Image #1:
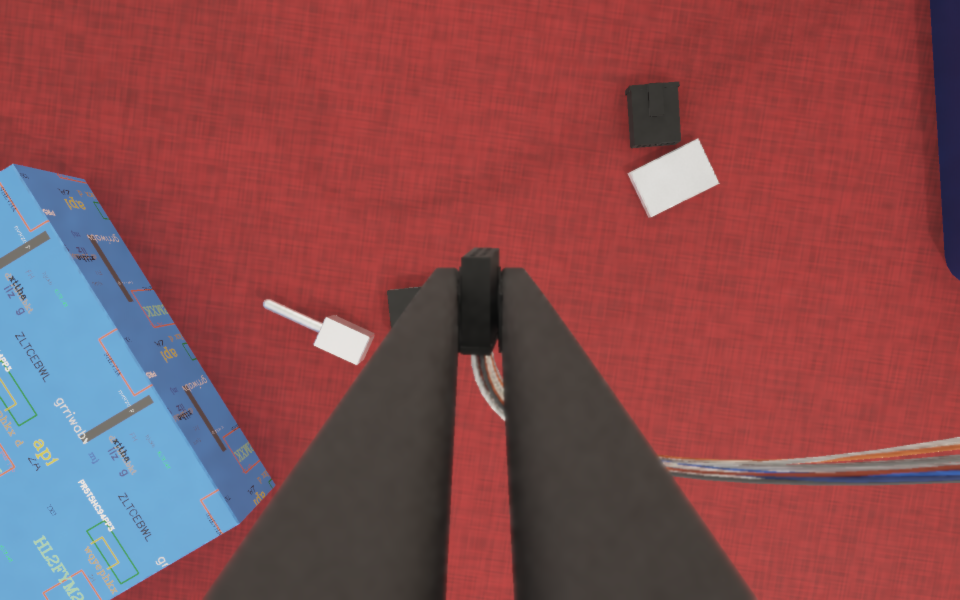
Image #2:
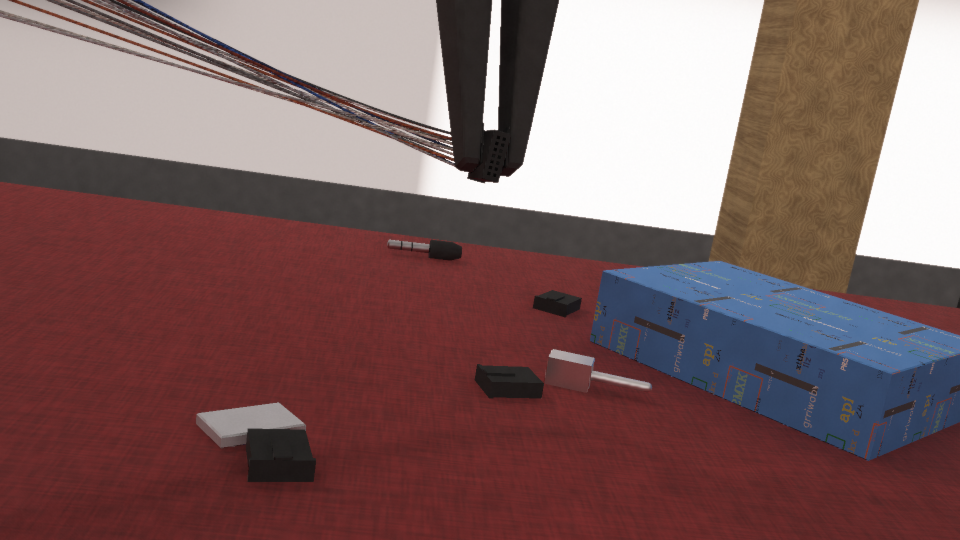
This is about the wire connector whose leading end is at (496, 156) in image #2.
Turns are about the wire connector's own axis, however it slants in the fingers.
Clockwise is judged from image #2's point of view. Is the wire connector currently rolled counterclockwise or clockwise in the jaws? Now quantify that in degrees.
clockwise, 8°
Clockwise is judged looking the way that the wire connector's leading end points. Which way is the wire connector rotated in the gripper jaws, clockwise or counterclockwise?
counterclockwise
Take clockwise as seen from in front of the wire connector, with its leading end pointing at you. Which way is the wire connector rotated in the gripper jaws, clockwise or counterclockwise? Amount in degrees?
clockwise, 8°
